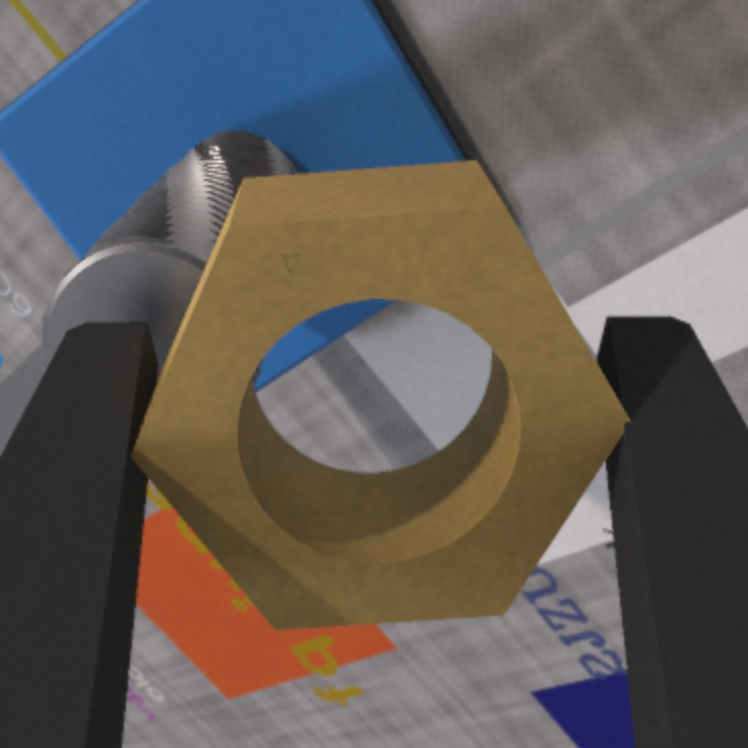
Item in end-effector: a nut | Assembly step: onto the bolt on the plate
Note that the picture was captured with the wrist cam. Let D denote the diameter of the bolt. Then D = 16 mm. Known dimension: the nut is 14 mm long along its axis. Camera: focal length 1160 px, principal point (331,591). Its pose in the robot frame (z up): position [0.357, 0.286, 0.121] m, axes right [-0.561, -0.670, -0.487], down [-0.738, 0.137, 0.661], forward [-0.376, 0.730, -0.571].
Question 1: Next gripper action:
Swing the nut's tail end 2.8° left, pivoting on its leading end. Move the nut 15.0 mm left and 5.0 mm away from the camera. Then push it straight on.
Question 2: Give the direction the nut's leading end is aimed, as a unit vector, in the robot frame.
[0.05, 0.56, -0.82]
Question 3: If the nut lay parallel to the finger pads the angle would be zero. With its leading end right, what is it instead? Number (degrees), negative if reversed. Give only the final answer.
-2.2
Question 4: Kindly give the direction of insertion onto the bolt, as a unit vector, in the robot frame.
[0.00, 0.56, -0.83]
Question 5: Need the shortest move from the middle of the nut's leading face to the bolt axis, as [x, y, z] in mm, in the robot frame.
[8.7, 11.0, 7.3]
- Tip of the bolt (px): (148,354)
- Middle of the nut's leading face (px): (370,362)
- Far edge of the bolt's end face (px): (125,445)
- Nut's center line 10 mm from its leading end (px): (376,416)
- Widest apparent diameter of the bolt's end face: 209 px
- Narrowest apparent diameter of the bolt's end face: 191 px
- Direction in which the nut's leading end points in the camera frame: [-0.01, -0.50, 0.86]
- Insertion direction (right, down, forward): [0.03, -0.47, 0.88]
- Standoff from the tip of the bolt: 1.9 mm
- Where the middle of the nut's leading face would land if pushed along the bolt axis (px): (370,354)
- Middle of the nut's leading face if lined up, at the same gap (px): (143,362)
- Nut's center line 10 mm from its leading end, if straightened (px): (370,410)
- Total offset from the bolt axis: 15.8 mm
